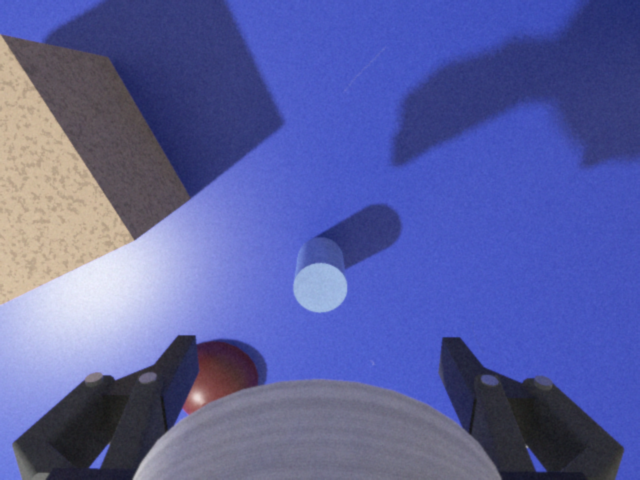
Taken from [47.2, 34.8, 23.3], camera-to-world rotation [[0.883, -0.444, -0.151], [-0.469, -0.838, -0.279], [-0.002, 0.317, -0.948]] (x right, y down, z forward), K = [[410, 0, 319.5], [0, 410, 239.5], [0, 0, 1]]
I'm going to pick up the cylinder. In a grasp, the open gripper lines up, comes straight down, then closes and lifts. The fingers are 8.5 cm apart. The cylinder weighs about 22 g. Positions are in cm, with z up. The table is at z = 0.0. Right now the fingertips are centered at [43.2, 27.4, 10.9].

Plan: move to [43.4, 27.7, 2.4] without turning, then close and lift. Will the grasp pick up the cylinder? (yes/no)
yes

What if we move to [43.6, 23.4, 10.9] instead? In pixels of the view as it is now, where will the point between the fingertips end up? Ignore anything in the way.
[378, 431]

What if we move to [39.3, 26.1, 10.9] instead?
[243, 421]

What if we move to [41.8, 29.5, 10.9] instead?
[253, 323]

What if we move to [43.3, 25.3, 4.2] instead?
[340, 309]

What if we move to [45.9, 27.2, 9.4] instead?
[386, 307]

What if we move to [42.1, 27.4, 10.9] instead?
[291, 367]

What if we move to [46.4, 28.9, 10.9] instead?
[383, 280]

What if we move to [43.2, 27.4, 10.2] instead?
[319, 343]
